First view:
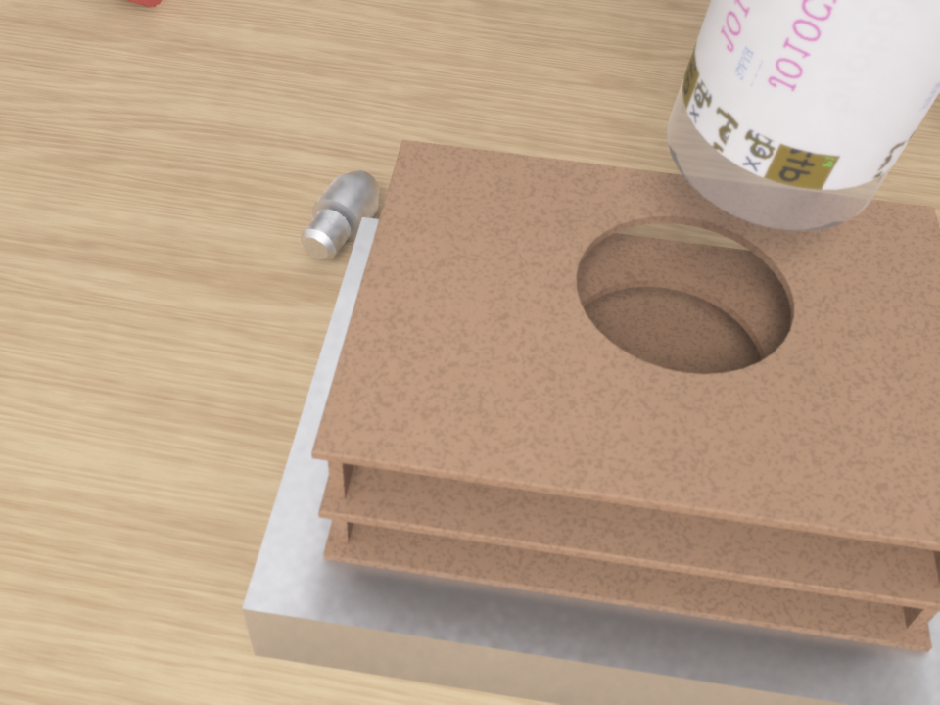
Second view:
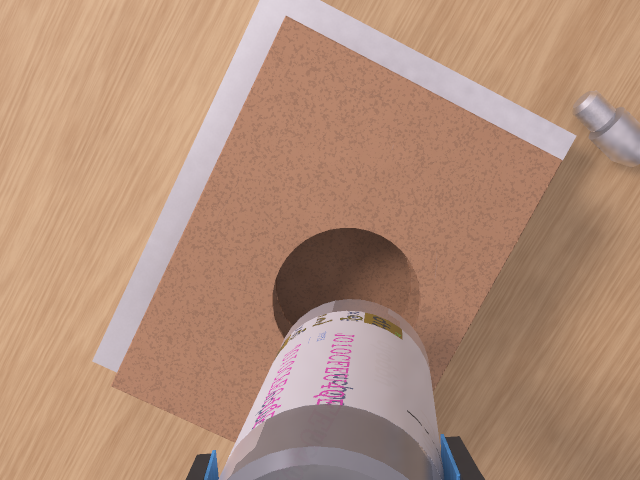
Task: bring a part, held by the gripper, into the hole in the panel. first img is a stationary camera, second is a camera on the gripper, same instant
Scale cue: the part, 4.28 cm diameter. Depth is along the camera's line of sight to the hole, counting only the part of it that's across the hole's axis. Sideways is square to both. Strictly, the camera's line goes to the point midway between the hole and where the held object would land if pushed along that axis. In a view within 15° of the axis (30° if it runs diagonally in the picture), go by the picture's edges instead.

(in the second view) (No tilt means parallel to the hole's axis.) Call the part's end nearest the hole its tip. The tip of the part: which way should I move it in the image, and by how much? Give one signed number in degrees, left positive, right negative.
7°
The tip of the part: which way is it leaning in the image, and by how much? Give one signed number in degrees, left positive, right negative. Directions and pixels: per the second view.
-7°
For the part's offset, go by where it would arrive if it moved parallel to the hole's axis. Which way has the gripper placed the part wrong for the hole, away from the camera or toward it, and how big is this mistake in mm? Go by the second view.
Away from the camera, 10.5 mm.
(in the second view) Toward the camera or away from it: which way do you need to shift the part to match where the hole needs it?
Toward
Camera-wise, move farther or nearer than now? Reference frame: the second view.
Nearer
